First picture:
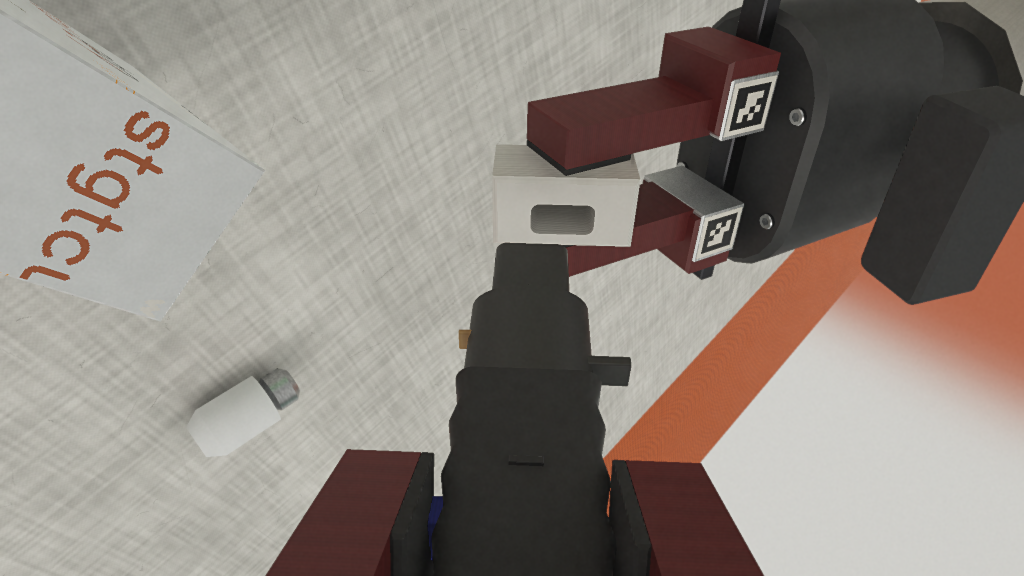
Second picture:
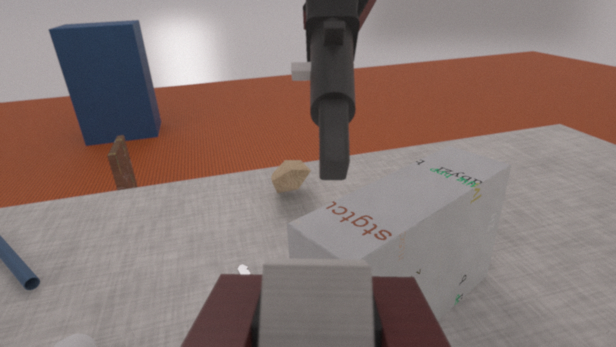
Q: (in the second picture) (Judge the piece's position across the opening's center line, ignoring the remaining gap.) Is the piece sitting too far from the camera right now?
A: Yes

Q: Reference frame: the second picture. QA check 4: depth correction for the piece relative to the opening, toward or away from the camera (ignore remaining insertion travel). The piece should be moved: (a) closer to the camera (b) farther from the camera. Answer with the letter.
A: a

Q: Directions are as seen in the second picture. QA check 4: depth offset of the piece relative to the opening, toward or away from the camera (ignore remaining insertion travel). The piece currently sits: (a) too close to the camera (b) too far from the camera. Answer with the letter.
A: b

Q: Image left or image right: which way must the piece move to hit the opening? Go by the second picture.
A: Image left

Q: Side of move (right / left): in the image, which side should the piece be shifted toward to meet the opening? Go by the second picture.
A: Left
